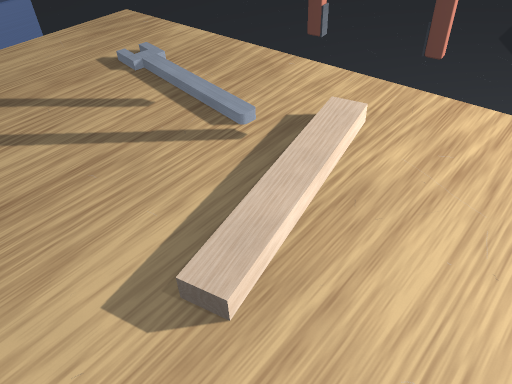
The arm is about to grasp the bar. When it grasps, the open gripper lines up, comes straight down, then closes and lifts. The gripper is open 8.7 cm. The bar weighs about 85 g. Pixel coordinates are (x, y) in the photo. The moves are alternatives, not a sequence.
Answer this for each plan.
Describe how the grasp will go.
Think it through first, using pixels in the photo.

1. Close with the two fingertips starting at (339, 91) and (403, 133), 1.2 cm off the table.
Way in: clear.
The fingers overlap it by 0.6 cm from their tips.
They only catch its edge, so the first finger pushes it aside.
Answer: A finger catches its edge, and pushes it aside.

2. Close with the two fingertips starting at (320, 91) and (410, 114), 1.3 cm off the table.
Way in: clear.
Between the pads: nothing. They close 0.5 cm to the side of it.
Answer: The fingers miss it, and close on air.

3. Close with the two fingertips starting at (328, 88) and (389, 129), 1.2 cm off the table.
Way in: clear.
The fingers overlap it by 0.7 cm from their tips.
They meet a corner or a slope.
That's too steep for friction to hold.
Answer: It slips out as the fingers close.
